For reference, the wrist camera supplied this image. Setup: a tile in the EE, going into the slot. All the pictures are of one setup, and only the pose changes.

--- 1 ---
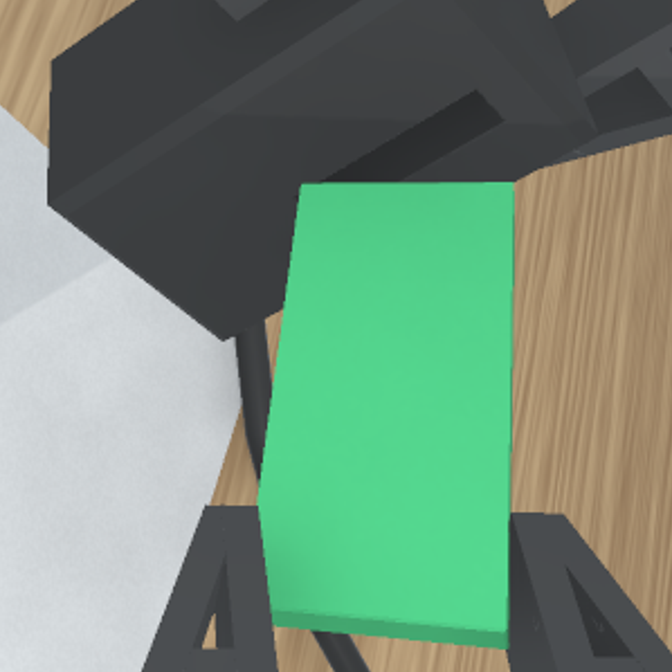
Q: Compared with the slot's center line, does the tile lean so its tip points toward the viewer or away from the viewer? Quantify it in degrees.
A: Toward, 4°
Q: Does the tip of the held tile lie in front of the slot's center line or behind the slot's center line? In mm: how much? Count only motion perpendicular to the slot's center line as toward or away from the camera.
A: In front, 2 mm
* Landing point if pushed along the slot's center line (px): (394, 145)

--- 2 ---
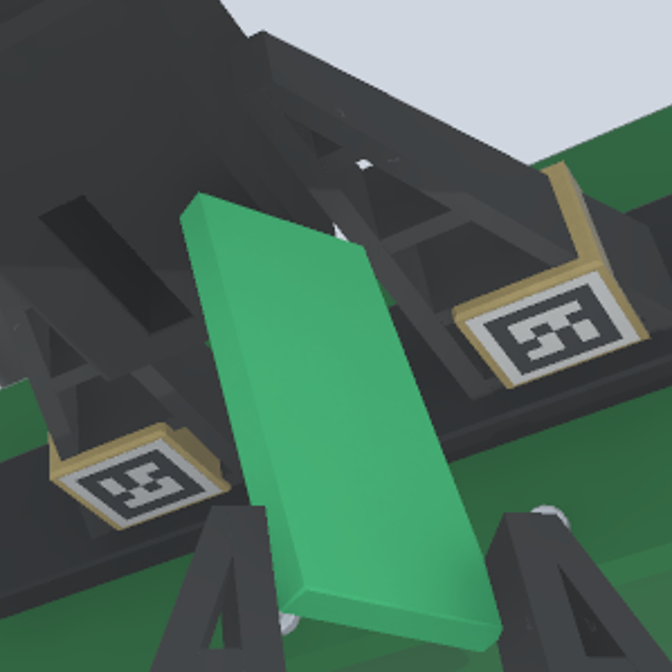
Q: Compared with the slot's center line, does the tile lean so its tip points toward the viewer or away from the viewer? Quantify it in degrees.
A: Away, 1°
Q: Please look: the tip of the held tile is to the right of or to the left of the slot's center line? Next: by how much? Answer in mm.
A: Right, 15 mm
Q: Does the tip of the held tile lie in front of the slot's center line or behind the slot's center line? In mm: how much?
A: In front, 5 mm
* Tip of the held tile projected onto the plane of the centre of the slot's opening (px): (271, 222)

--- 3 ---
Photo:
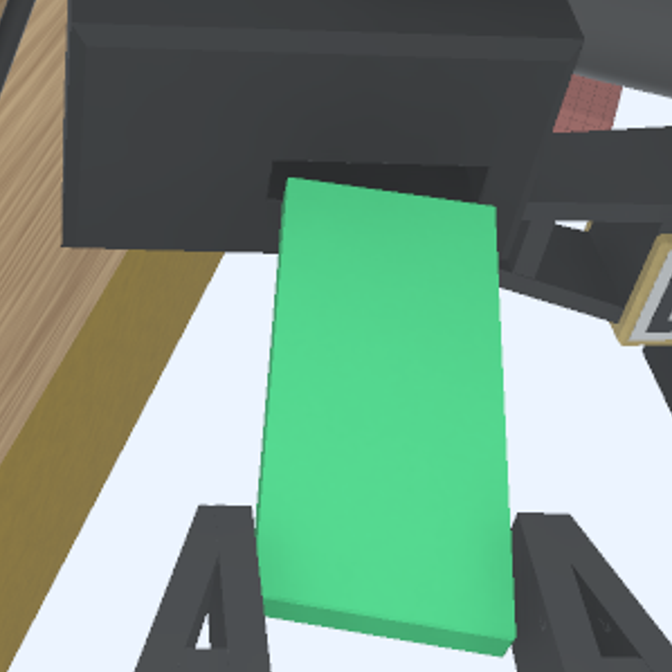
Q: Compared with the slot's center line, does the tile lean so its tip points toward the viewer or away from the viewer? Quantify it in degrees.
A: Toward, 3°
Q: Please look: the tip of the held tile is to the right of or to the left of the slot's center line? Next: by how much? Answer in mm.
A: Right, 1 mm
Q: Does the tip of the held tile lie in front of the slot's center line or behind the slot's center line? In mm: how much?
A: In front, 2 mm
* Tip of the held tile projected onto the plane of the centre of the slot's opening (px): (379, 168)

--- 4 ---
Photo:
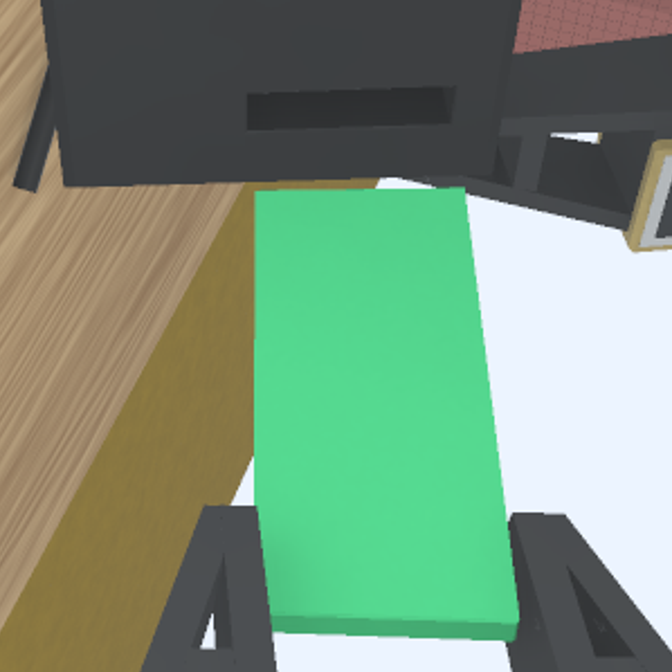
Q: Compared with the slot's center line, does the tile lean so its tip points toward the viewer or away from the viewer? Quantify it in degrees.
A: Toward, 3°
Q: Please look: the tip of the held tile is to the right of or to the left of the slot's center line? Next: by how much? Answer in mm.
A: 0 mm
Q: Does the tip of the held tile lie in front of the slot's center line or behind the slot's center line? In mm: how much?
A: In front, 2 mm
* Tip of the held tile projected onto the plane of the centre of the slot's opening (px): (342, 97)

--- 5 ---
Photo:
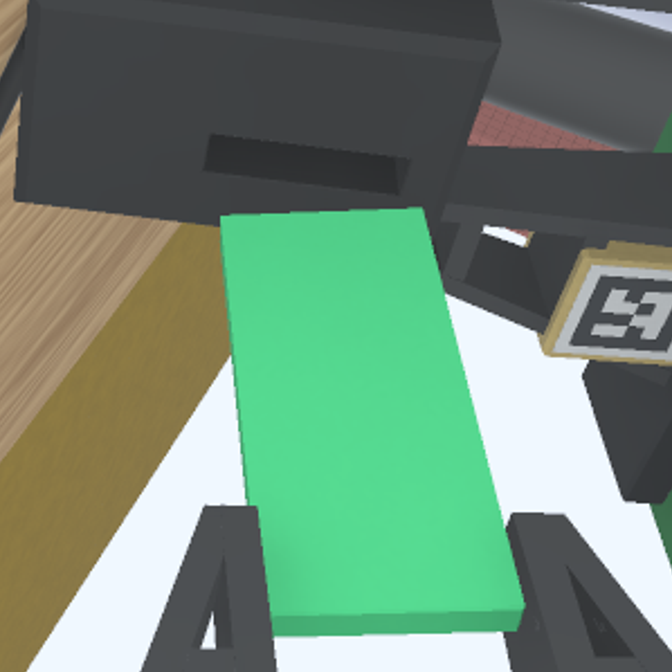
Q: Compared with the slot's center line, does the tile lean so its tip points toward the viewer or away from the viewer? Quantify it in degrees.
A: Toward, 3°
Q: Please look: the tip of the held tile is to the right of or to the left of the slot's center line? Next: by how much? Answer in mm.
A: Right, 1 mm
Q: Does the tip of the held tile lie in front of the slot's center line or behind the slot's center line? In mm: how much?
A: In front, 4 mm
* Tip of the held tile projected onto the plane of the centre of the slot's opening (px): (314, 137)

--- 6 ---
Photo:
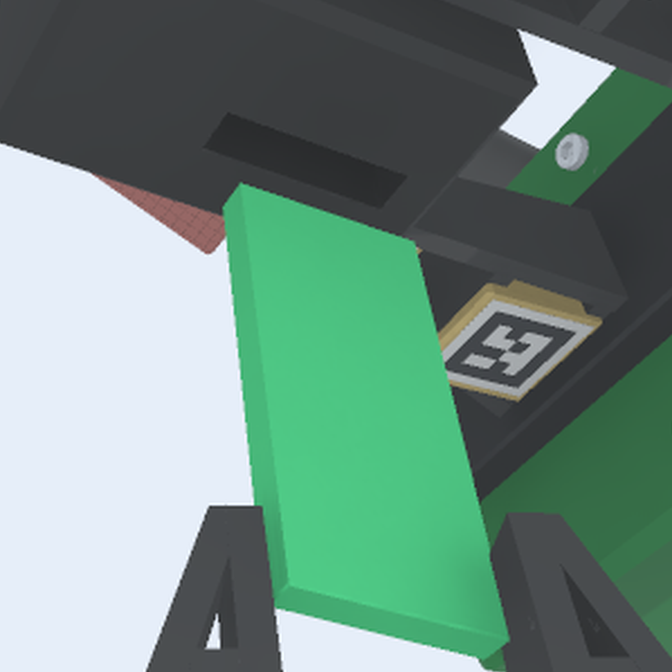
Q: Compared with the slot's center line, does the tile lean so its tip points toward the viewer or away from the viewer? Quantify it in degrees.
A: Away, 1°
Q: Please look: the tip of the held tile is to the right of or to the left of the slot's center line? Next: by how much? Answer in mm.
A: 0 mm
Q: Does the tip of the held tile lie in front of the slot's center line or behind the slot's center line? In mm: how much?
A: In front, 1 mm
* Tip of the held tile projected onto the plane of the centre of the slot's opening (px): (308, 157)

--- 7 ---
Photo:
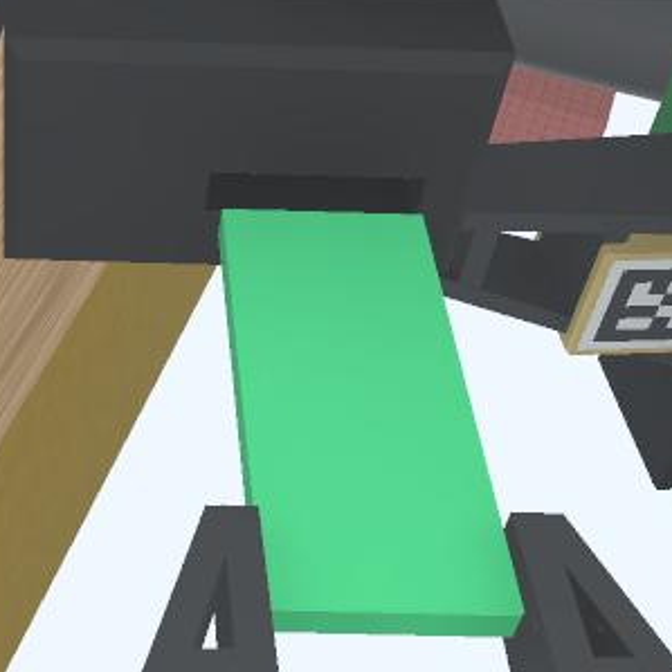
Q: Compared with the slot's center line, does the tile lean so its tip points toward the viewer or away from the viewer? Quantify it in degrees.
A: 0°
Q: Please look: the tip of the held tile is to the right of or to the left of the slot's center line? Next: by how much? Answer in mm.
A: 0 mm
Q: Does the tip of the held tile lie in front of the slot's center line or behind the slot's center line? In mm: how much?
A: 0 mm
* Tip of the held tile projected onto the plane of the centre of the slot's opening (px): (314, 196)

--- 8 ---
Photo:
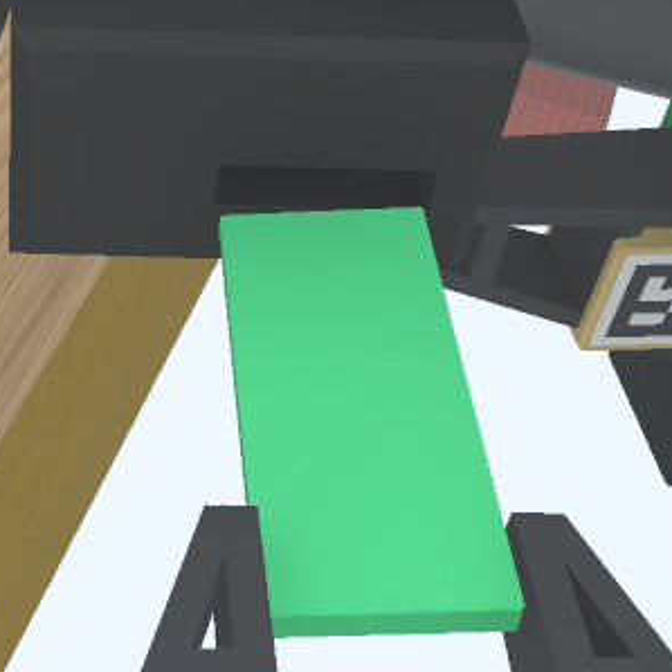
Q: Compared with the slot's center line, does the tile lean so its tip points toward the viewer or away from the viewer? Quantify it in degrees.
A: 0°
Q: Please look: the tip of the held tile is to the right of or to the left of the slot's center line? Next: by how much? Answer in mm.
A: Left, 1 mm
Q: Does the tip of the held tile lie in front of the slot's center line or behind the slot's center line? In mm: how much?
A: Behind, 2 mm
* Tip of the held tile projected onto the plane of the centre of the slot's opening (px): (316, 203)
